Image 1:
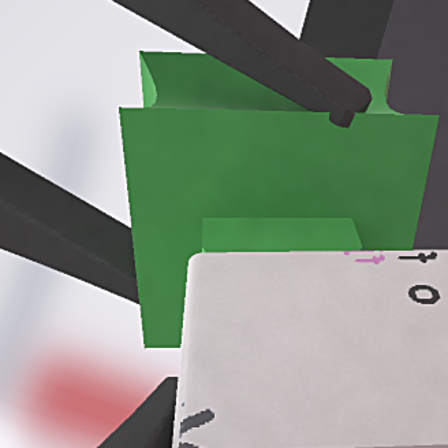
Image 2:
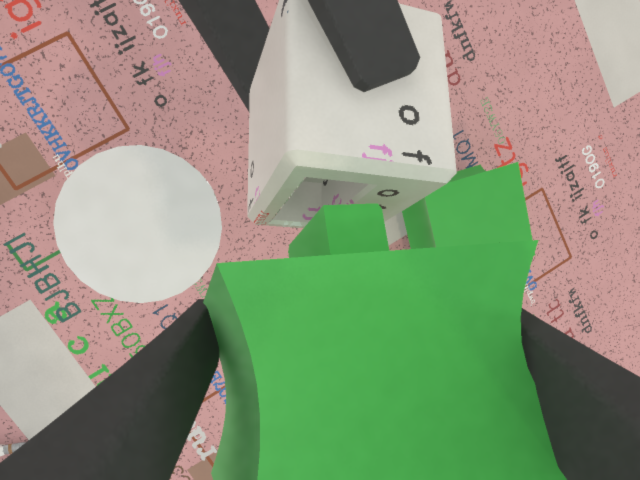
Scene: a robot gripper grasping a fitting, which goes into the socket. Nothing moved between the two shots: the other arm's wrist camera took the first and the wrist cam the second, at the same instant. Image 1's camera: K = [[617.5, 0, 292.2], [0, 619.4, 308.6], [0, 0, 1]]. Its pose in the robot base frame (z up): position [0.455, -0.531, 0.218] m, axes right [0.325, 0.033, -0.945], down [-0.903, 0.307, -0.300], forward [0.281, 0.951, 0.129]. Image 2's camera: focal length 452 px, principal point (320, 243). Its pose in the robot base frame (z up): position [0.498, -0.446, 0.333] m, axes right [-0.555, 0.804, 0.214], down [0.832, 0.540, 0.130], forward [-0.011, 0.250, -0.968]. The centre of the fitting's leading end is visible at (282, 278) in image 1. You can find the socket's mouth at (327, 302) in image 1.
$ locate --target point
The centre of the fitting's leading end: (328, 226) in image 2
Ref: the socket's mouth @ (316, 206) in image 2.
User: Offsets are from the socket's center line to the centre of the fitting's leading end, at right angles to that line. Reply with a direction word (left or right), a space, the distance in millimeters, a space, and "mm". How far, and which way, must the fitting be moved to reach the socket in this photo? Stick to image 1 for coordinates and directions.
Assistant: right 7.8 mm
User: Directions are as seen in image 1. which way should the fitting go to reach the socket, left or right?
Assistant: right
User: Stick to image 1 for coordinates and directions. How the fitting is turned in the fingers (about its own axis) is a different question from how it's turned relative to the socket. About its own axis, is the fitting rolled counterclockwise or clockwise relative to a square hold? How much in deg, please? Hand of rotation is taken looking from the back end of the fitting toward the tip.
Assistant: clockwise, 17°
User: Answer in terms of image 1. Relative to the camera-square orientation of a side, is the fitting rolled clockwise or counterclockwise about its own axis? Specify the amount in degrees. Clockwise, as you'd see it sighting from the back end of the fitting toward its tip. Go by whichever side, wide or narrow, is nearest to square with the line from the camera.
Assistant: counterclockwise, 11°
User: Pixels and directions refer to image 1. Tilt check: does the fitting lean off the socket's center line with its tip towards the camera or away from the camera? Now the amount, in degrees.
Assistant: towards, 6°
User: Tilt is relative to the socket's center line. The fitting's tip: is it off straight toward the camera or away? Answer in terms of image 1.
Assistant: Toward, by 6°.
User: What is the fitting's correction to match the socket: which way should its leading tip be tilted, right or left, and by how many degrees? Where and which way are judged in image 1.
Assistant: Left, 3 degrees
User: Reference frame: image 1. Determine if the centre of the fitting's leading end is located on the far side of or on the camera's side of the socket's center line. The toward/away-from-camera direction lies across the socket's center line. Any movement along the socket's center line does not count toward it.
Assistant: camera's side
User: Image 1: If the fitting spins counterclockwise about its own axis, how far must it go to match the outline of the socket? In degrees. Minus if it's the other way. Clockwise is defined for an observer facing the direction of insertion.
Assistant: -2
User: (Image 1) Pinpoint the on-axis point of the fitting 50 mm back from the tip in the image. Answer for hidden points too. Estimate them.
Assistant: (264, 168)
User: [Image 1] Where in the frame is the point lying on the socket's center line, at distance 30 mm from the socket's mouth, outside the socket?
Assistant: (312, 209)
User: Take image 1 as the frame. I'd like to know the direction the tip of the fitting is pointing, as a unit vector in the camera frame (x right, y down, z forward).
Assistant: [0.10, 0.59, -0.80]
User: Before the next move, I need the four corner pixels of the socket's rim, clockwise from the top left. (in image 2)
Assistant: (308, 179), (371, 186), (322, 226), (272, 223)
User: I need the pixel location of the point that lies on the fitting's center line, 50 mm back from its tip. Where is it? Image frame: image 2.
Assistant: (364, 471)
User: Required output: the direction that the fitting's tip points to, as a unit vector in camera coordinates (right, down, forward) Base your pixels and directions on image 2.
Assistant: [-0.14, -0.96, 0.23]
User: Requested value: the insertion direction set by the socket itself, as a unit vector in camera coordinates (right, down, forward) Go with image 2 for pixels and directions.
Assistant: [-0.02, -0.97, 0.24]
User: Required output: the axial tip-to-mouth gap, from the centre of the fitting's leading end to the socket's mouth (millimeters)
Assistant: 7.1 mm
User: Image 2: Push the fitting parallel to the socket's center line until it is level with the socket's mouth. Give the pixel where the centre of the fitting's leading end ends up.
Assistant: (327, 195)
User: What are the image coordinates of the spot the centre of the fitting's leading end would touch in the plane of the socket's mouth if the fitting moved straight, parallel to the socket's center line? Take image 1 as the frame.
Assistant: (284, 303)
